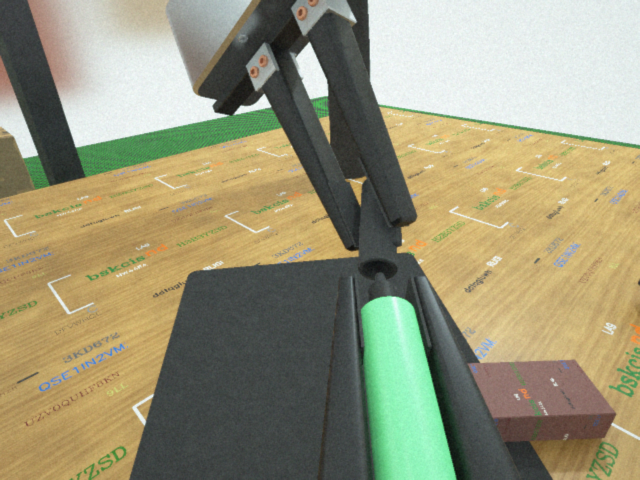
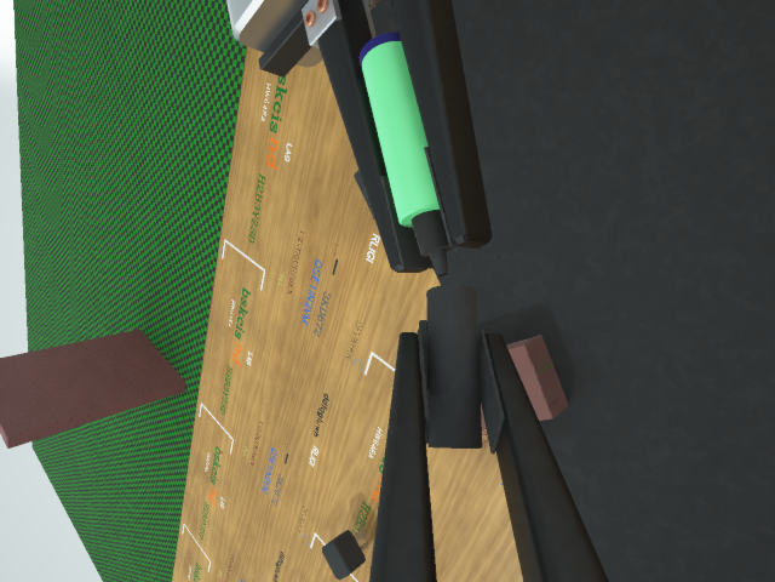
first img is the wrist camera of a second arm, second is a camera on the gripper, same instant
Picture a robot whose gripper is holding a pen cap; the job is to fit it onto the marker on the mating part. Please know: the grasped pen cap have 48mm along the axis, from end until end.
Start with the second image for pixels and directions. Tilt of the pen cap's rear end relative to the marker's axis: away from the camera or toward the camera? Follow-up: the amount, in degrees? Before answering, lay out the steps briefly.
If it were straight, the pen cap would be seen about 81° from end-on
It's seen about 74° from end-on
Its rear end leans 81 - 74 = 7° toward the camera, so its leading end points away from the camera
Final answer: toward, 7°

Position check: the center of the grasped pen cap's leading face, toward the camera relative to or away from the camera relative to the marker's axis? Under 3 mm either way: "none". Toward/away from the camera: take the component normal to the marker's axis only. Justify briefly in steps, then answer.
The second image: leading end at [451, 291], marker at [443, 274]
The first image: leading end at [377, 270], marker at [379, 275]
Let g be the gap along the axis, d the offset away from the second image's camera, and s the offset to the right in the second image
s ≈ 1.2 mm
In the second image it looks 5.9 mm out along the axis: 0.98 g + 0.19 d = 5.9
In the first image it looks 2.4 mm out along the axis: 0.69 g - 0.66 d - 0.3 s = 2.4
Solving: g = 5.7 mm, d = 1.8 mm
Final answer: none
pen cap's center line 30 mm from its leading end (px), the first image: [377, 215]
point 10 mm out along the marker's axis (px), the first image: [376, 259]
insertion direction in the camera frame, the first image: [0.00, 0.61, -0.79]
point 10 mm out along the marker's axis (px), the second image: [450, 304]
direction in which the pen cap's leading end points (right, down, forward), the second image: [0.01, -0.96, 0.28]
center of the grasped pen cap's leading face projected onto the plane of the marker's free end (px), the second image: [446, 274]
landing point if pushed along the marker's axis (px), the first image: [379, 279]
